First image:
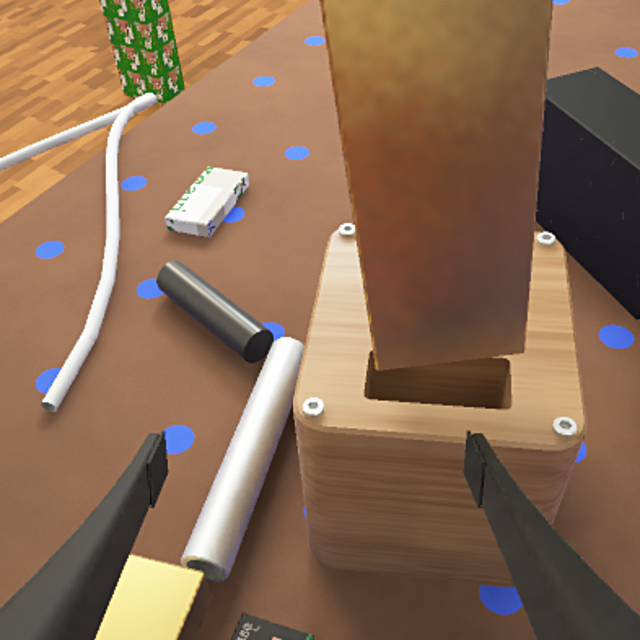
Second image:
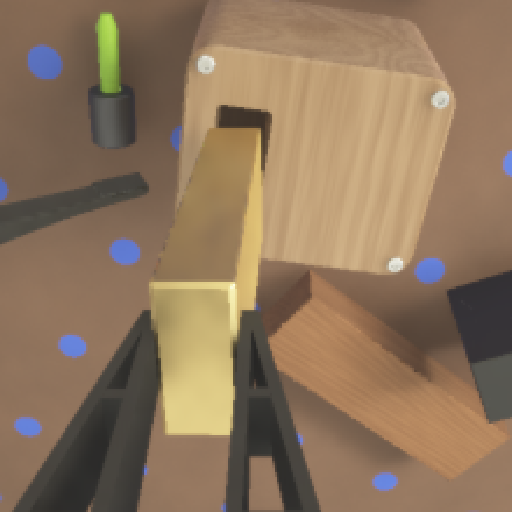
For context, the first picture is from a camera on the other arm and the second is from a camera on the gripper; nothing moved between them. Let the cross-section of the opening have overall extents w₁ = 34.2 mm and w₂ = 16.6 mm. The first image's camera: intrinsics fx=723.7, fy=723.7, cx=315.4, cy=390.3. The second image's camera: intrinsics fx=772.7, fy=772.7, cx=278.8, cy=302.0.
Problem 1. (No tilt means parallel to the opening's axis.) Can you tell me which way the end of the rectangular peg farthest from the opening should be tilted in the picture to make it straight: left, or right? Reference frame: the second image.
Right

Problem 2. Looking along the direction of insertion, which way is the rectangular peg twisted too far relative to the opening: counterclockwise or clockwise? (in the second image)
counterclockwise

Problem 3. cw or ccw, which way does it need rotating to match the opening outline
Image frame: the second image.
cw

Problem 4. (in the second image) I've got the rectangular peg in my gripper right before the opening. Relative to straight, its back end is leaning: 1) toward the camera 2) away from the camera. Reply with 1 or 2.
1

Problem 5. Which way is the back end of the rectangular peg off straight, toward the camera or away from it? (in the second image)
Toward the camera, by 6.1°.

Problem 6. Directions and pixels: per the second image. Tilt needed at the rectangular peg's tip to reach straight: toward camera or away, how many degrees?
Toward, 6.1°

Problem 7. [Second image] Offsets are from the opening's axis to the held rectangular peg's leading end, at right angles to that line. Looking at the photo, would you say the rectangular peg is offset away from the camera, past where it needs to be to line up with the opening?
Yes

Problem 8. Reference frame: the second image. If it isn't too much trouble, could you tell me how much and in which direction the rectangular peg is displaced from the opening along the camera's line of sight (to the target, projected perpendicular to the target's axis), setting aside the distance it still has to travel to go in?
0.8 mm away from the camera
